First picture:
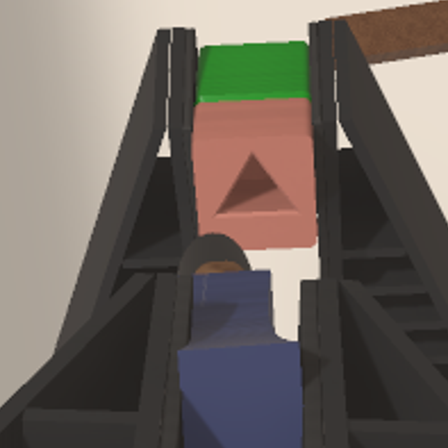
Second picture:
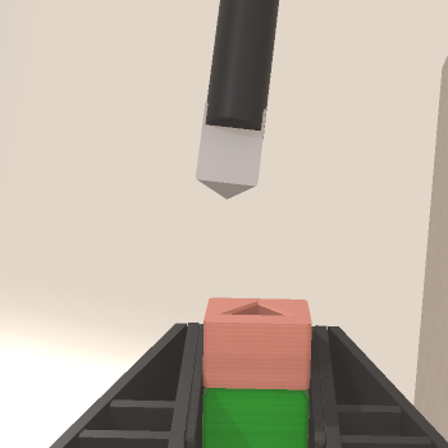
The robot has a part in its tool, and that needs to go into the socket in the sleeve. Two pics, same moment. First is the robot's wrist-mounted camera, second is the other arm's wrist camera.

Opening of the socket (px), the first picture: (255, 194)
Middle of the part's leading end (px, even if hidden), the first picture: (213, 274)
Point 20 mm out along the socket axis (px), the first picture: (253, 297)
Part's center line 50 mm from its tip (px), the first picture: (233, 379)
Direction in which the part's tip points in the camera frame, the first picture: [-0.04, -0.15, 0.99]
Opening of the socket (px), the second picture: (258, 310)
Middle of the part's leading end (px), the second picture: (226, 188)
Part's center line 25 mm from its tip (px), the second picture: (248, 12)
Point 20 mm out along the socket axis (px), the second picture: (261, 156)
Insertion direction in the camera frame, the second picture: [-0.02, 0.98, 0.20]
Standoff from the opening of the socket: 15.8 mm
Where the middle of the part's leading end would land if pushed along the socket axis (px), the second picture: (224, 309)
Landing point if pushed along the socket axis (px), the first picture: (217, 195)
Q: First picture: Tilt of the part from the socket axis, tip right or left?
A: Left
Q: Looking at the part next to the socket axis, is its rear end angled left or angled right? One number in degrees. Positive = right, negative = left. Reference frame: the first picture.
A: +3
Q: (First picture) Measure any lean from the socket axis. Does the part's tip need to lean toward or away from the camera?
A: It needs to lean toward the camera.
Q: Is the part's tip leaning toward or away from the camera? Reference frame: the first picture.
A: It's leaning away from the camera.
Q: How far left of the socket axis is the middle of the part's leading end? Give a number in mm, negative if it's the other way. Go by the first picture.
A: +4.3
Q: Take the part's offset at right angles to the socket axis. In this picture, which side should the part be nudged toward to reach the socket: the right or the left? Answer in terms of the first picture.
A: It should be nudged toward the right.
